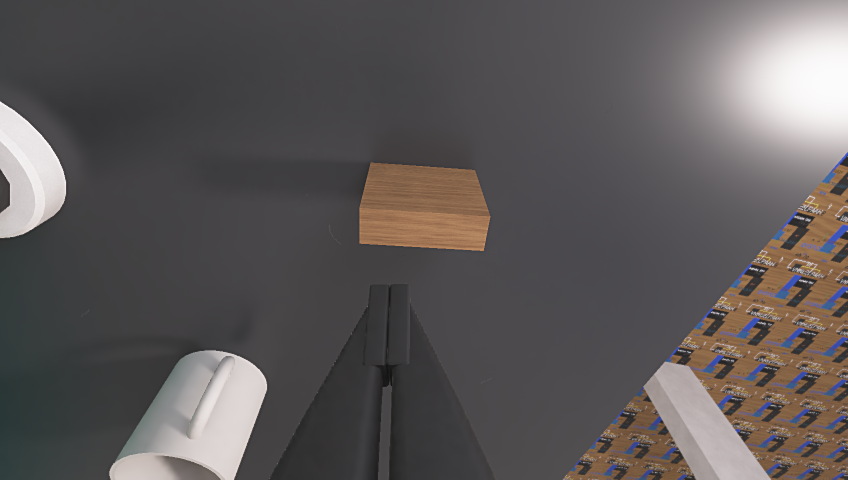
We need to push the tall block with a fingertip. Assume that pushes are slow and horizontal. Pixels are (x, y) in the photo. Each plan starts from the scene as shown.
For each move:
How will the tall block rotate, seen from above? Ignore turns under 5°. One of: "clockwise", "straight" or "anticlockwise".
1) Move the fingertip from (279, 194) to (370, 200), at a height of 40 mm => straight
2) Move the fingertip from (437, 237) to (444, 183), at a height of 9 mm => anticlockwise
